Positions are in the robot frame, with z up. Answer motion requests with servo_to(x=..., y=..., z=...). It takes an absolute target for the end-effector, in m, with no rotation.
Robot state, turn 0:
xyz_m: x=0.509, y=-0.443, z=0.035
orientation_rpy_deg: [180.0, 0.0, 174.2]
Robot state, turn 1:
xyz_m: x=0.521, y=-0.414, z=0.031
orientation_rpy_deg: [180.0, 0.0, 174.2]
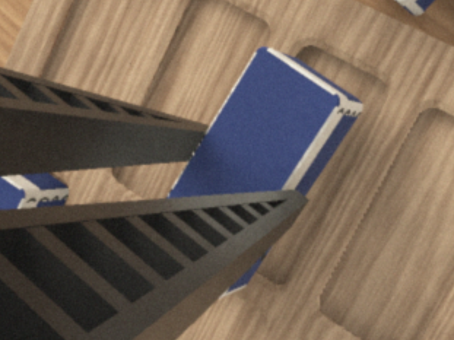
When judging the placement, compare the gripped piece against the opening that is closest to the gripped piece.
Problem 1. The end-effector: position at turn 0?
x=0.509, y=-0.443, z=0.035

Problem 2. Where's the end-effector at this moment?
x=0.521, y=-0.414, z=0.031
